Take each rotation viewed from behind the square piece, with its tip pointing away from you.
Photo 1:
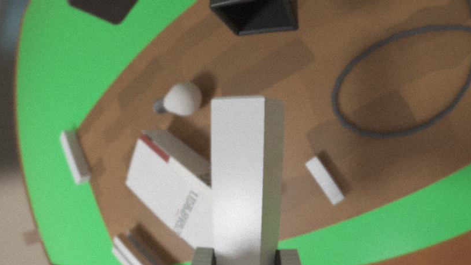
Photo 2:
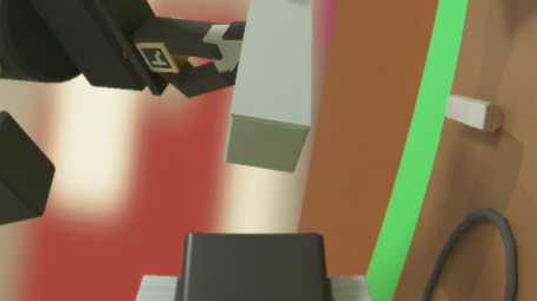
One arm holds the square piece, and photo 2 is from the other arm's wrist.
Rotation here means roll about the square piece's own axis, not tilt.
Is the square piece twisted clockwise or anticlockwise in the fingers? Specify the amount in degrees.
Anticlockwise, 27°
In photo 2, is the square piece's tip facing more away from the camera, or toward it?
Toward
